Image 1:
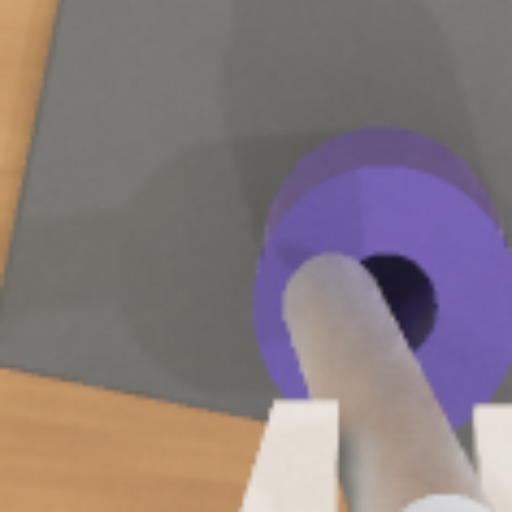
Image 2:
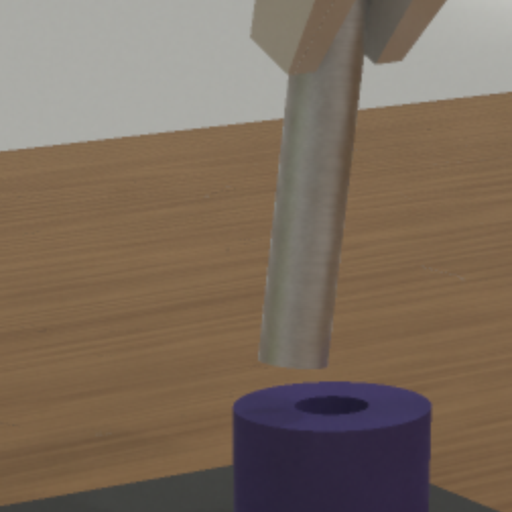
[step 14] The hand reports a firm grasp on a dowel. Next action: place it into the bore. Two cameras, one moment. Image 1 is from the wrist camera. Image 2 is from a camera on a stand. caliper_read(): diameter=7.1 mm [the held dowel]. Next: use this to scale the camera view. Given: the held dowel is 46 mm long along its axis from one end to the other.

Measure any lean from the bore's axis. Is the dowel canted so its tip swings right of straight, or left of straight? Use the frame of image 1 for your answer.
Left
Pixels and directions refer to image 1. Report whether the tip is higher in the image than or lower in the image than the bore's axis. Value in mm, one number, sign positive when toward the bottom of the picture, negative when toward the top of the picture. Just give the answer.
-1
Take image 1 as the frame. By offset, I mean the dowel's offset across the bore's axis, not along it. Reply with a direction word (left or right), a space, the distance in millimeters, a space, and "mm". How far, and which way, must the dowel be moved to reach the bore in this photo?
right 4 mm
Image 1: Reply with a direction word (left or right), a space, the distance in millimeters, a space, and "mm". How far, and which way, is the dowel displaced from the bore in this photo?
left 4 mm
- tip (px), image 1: (331,304)
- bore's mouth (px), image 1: (386,306)
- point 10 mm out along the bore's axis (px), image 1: (389,344)
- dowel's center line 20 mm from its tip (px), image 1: (370,395)
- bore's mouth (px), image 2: (331,405)
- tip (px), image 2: (292,362)
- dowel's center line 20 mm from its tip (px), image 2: (315,161)
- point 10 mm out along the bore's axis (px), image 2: (332,308)
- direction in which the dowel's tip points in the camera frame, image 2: [-0.07, 0.96, 0.29]
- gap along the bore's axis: 5 mm
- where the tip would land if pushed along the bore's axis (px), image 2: (292,410)
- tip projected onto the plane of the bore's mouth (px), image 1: (331,286)
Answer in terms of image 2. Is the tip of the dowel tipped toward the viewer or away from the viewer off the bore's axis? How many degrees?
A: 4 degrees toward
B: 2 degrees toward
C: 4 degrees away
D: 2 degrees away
A
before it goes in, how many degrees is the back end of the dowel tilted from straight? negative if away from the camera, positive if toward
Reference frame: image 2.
-4°
